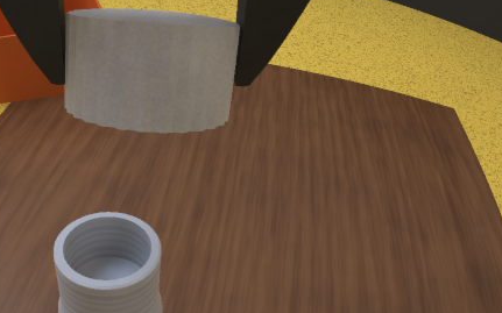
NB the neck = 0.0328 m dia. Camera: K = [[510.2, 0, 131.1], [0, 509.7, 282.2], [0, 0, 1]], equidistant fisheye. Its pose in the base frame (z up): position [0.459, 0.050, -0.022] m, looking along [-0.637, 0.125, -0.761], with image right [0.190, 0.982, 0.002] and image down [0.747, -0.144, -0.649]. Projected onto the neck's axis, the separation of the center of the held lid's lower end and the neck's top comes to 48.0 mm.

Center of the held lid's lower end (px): (147, 107)
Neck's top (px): (107, 246)
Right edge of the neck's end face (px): (159, 246)
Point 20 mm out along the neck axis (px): (104, 195)
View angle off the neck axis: 45 degrees
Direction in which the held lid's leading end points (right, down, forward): [-0.06, 0.82, 0.57]
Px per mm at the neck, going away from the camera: 2.4
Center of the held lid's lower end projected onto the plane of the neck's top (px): (143, 248)
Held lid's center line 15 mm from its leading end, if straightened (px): (148, 51)

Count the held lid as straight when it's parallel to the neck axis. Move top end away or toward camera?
toward

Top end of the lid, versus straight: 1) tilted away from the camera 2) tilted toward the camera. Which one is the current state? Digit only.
1

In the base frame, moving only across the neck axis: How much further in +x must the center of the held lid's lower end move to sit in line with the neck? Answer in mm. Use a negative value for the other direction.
-2.7

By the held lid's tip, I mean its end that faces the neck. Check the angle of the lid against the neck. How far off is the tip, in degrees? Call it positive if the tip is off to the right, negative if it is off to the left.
-3°

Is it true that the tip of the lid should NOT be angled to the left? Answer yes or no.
yes

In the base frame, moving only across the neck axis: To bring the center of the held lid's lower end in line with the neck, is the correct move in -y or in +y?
-y

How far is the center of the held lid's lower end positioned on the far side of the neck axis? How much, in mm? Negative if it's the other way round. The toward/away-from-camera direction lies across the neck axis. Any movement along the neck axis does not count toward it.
-0.8

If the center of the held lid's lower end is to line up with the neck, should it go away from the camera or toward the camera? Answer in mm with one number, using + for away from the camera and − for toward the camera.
+0.8

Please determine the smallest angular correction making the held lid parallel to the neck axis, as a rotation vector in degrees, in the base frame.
[6, 14, 0]

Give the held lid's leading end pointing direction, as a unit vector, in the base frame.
[0.24, -0.10, -0.97]
